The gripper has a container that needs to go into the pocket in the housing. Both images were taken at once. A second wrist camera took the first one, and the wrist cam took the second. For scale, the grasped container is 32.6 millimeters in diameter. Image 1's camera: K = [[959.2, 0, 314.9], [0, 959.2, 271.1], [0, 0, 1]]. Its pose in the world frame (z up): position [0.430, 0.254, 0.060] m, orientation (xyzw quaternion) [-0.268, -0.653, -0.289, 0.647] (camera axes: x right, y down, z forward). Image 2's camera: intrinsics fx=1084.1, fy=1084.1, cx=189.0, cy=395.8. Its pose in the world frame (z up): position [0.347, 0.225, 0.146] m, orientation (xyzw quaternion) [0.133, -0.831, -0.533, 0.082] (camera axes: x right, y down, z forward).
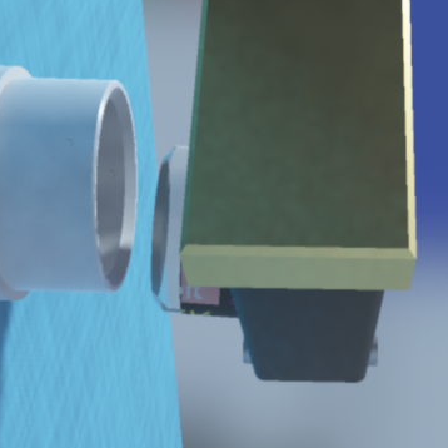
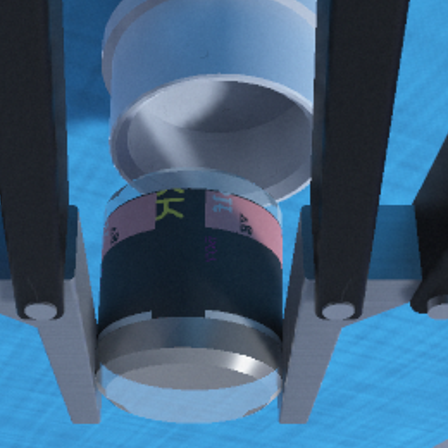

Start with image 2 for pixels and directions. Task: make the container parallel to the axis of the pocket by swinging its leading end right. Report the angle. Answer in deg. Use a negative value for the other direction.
-1
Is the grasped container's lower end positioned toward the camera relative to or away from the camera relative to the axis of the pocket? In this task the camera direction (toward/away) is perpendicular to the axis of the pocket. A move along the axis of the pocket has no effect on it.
Away
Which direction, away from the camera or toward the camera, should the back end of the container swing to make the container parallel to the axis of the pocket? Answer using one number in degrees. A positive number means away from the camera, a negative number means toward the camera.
-4
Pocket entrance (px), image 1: x=118, y=187
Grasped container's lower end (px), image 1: x=160, y=228
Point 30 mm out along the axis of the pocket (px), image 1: x=274, y=192
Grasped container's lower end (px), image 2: x=193, y=209
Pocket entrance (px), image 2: x=219, y=151
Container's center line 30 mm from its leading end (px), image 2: x=189, y=359
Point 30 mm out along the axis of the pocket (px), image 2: x=220, y=295
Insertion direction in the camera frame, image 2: [0.01, -0.91, 0.42]
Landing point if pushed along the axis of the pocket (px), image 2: x=193, y=175
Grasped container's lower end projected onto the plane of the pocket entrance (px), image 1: x=121, y=227
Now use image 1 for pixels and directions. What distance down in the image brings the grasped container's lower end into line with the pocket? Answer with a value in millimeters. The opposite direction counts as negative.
-7.7
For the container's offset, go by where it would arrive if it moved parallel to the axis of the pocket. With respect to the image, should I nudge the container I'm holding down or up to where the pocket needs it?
up
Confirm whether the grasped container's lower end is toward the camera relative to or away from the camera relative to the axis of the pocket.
Away
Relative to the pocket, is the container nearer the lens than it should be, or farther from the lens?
Farther
